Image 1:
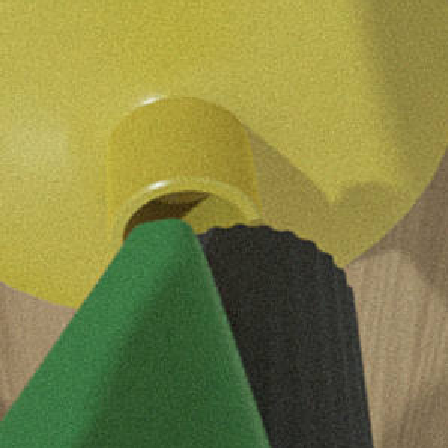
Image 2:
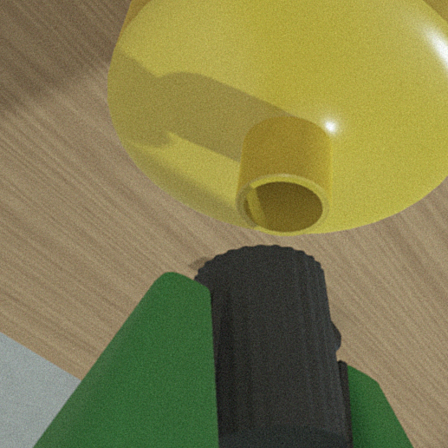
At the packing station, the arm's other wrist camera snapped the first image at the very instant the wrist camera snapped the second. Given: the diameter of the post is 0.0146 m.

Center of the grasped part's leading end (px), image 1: (244, 313)
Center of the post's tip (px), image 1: (186, 239)
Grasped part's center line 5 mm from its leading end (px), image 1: (245, 353)
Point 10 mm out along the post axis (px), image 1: (194, 319)
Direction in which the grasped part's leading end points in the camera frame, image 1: [0.01, -0.53, 0.85]
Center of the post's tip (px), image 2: (283, 208)
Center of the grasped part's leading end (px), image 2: (259, 281)
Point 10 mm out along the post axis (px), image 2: (279, 262)
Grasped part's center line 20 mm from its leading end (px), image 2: (269, 418)
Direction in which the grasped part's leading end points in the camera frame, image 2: [-0.08, -0.78, 0.62]
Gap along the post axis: 11 mm
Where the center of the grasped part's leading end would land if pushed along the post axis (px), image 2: (264, 221)
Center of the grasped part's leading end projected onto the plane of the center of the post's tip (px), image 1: (232, 225)
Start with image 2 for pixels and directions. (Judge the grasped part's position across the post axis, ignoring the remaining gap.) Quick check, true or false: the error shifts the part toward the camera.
False
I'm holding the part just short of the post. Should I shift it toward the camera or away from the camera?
I should shift it toward the camera.
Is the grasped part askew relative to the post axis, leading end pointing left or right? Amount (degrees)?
Left, 9°
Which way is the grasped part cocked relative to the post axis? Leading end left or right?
Left
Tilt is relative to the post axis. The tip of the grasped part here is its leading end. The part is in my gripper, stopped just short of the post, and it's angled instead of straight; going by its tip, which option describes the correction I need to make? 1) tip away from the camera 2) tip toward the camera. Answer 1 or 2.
1
